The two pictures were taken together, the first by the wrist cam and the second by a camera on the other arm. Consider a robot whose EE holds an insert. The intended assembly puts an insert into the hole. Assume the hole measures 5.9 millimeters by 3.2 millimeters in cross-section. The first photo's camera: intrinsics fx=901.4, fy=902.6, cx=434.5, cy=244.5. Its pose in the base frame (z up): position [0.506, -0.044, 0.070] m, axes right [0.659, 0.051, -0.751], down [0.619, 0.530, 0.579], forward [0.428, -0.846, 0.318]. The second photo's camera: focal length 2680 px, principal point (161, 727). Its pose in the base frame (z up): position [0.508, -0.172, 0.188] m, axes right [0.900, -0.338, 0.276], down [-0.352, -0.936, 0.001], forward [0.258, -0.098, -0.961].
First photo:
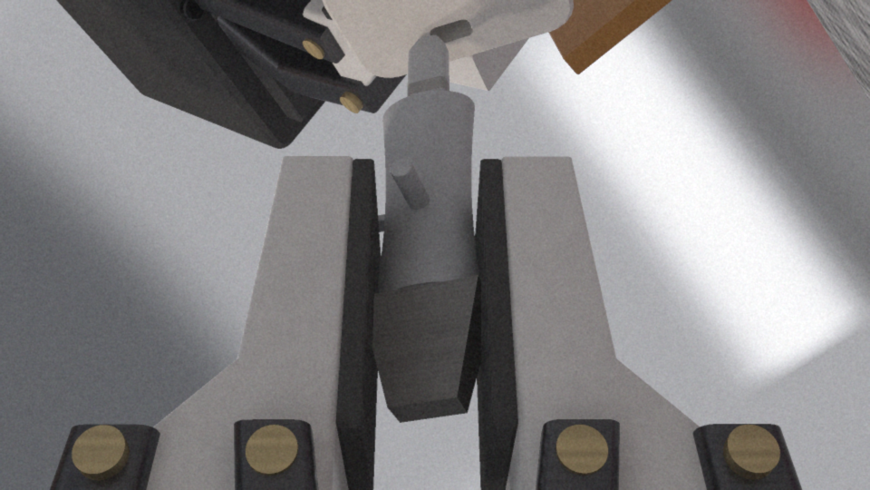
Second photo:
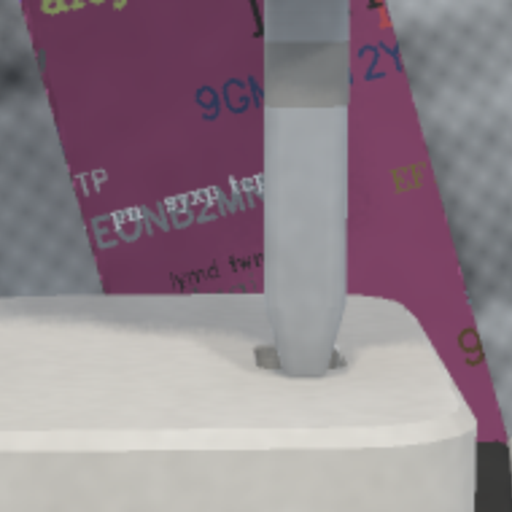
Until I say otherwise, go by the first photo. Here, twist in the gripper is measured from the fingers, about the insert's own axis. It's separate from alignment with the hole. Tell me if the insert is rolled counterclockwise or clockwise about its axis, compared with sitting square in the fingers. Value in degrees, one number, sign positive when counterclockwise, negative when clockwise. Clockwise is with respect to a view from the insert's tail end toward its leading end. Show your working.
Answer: Across its leading end, its midline runs from (418, 43) to (438, 38)
Square in the fingers, that would run from (418, 40) to (438, 40)
So it's rolled about 18° counterclockwise
Answer: 18

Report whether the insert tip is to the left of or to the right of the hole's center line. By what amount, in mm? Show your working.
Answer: Leading end at (428, 40), hole at (451, 32)
Gap along the axis ≈ 0.2 mm
Pushed straight in, it lands at (428, 39)
Its miss has a component of 23.0 px left
Scale that way ≈ 6.91 px/mm
Offset = 23.0 / 6.91 = 3.3 mm
Answer: left, 3.3 mm

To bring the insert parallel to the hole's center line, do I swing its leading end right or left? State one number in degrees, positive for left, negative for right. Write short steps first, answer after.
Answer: Leading end at (428, 40)
50 mm back along its center line: (427, 341)
If it were straight, that would be at (428, 341)
The difference has a component of 0.9 px left
At about 8.88 px/mm, that's 0.9 / 8.88 = 0.1 mm
Its tail end leans asin(0.1 / 50) = 0° that way
Answer: 0

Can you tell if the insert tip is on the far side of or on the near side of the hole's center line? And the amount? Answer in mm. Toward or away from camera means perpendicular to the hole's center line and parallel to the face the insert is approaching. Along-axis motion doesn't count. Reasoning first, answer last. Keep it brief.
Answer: The first photo: leading end at (428, 40), hole at (451, 32)
The second photo: leading end at (305, 367), hole at (298, 356)
Let g be the gap along the axis, d the offset away from the first photo's camera, and s the offset to the right in the first photo
s ≈ -3.3 mm
In the first photo it looks 1.1 mm out along the axis: 0.65 g + 0.76 d + 0.01 s = 1.1
In the second photo it looks -0.4 mm out along the axis: 0.99 g - 0.05 d + 0.15 s = -0.4
Solving: g = 0.2 mm, d = 1.4 mm
Answer: far side, 1.4 mm

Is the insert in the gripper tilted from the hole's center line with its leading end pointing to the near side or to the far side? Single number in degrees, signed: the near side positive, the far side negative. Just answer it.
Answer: 0

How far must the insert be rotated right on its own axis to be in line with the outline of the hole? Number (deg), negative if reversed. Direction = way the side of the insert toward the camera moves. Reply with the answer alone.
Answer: -3

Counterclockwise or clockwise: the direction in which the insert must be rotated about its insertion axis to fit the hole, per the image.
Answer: counterclockwise
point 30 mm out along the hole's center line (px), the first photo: (455, 194)
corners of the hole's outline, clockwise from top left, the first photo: (428, 30), (467, 18), (474, 34), (436, 46)
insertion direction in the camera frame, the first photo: [0.00, -0.81, 0.59]
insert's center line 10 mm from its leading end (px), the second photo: (306, 88)
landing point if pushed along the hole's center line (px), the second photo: (305, 372)
